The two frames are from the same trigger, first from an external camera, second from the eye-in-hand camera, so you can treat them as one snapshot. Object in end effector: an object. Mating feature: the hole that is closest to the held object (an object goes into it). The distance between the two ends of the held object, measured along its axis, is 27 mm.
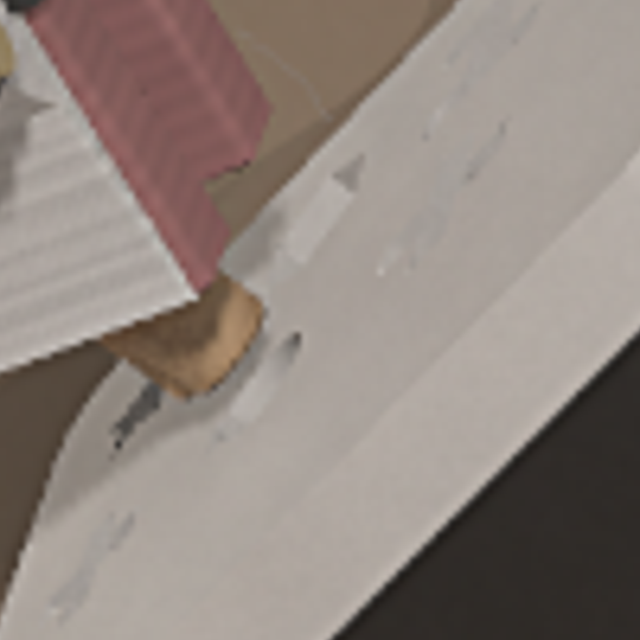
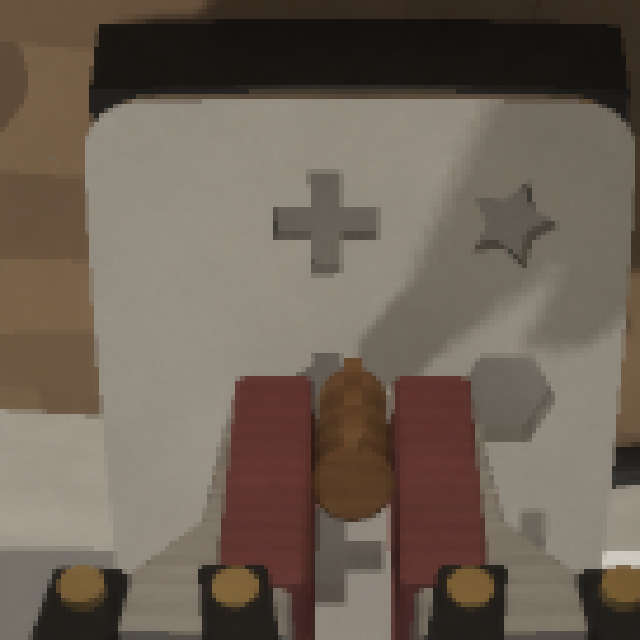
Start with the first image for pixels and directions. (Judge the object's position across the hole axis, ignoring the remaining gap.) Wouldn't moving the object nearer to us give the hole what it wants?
Yes

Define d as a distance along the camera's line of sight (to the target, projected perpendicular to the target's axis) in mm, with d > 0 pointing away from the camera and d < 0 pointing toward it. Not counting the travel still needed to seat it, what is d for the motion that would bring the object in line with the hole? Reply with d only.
-3.4

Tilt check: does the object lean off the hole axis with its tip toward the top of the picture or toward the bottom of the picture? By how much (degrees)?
0°

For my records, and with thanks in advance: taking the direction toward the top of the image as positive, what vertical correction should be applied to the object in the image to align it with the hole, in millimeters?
-1.1 mm
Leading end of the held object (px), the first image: (234,351)
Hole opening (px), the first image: (260,388)
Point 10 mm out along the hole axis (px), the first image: (159,315)
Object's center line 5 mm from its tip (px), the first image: (184,315)
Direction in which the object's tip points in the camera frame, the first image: [0.79, 0.55, 0.25]
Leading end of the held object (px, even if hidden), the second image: (352,399)
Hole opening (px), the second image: (327,399)
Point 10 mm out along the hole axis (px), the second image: (325,426)
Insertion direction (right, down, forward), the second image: [0.00, -0.37, 0.93]
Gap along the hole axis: 2.7 mm
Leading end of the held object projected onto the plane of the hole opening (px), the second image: (352,392)
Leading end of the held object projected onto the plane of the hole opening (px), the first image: (261,371)

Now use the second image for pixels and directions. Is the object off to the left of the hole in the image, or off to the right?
It's off to the right.

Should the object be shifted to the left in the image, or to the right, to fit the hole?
It should be shifted to the left.
